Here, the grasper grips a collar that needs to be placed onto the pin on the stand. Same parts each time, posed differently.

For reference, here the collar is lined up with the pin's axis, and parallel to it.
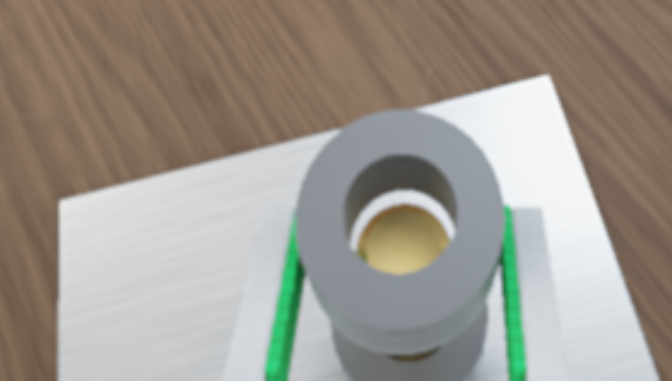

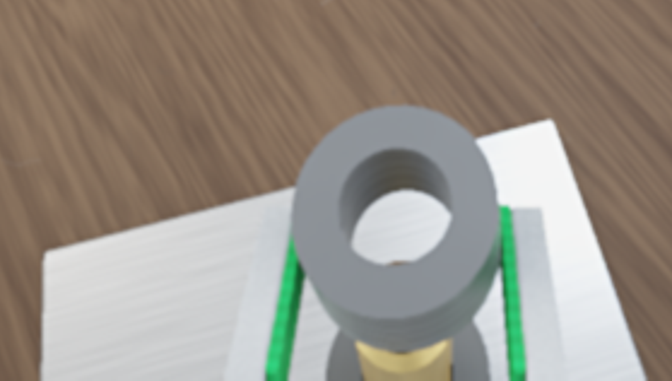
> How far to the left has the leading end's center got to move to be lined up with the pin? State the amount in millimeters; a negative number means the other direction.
1.5
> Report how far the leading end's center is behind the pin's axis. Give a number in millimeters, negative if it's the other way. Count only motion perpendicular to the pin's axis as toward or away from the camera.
9.6
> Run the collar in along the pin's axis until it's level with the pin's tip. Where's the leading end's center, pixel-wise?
(405, 247)
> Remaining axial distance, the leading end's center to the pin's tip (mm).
Unclear when looking along the axis: about 0 to 7 mm. A look from the side would help.

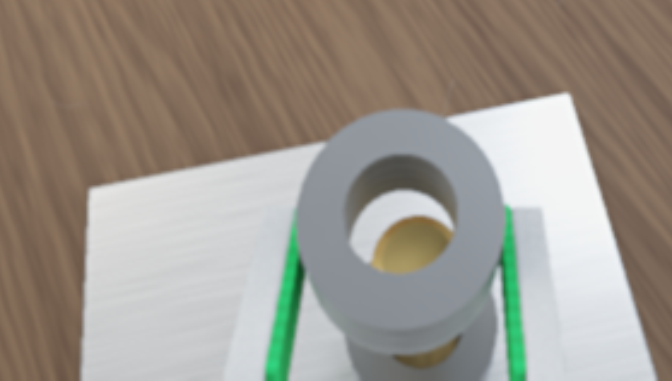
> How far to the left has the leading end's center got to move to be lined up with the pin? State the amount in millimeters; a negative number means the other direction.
-2.3
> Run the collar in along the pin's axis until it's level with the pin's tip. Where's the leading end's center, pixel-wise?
(404, 260)
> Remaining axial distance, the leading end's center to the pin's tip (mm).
8.9 mm

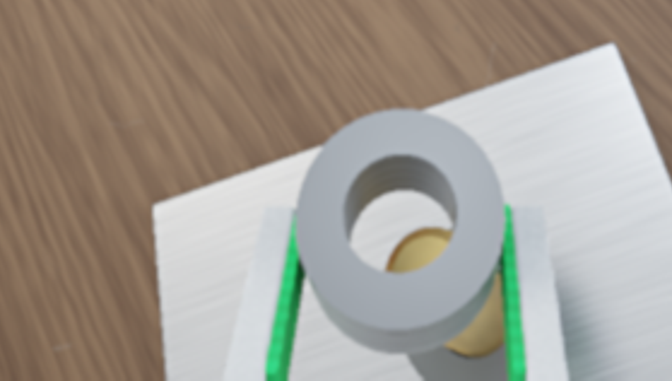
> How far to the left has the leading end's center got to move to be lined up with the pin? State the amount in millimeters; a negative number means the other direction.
-3.3
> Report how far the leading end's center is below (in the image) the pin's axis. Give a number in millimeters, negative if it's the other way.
-4.4
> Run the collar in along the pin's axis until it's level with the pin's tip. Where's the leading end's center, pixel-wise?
(409, 249)
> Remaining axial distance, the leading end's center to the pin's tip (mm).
Unclear when looking along the axis: about 0 to 10 mm. A look from the side would help.

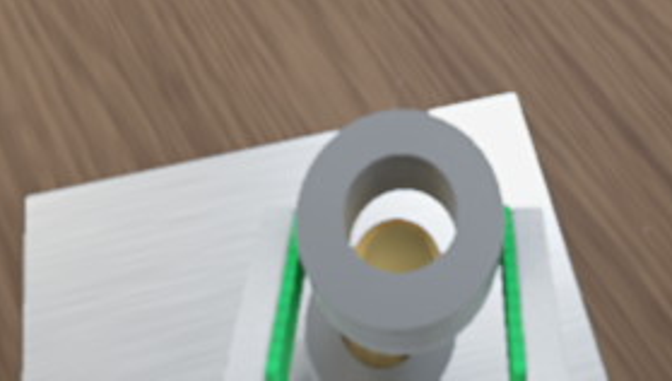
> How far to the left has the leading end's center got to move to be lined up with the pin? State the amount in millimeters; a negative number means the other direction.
0.0
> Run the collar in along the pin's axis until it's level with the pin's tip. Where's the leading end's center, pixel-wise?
(398, 262)
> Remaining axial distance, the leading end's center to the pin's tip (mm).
10.4 mm

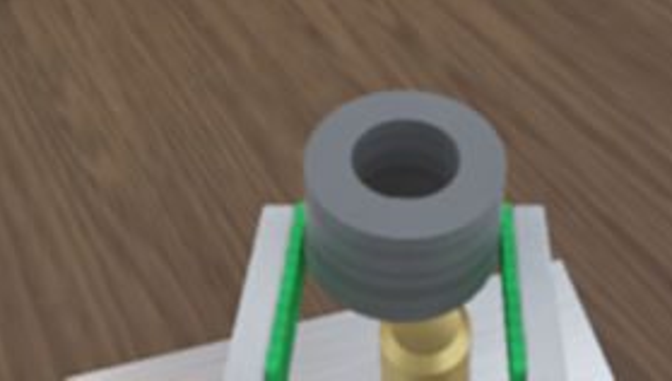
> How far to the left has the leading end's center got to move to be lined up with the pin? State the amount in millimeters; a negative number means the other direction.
-3.7
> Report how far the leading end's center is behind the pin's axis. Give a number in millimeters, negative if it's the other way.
0.3
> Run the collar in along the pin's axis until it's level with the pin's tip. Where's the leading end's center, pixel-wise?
(404, 320)
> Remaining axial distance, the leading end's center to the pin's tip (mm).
21.1 mm

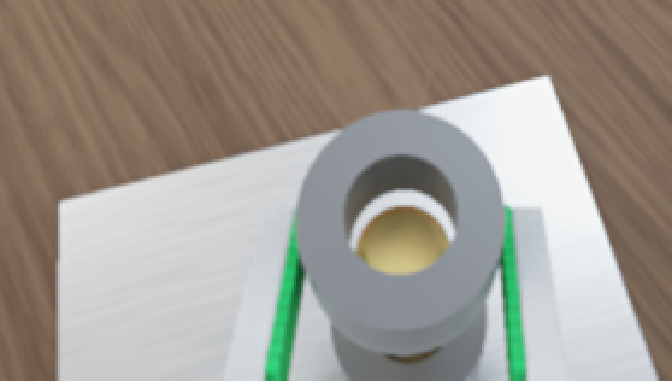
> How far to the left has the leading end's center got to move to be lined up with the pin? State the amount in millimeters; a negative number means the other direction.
0.1
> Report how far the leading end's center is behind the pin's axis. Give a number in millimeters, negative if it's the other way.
0.1
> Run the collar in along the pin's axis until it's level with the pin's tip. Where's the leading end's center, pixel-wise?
(403, 249)
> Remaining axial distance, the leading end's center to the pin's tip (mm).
2.6 mm

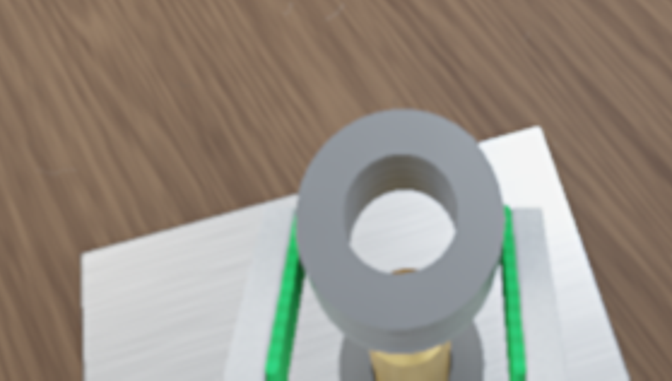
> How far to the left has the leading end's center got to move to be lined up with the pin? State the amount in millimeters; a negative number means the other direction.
0.0
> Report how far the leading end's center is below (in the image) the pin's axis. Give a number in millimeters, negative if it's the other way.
-4.2
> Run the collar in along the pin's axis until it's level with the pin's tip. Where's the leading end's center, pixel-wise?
(407, 288)
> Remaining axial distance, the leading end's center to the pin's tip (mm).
Unclear when looking along the axis: about 12 to 33 mm. A look from the side would help.
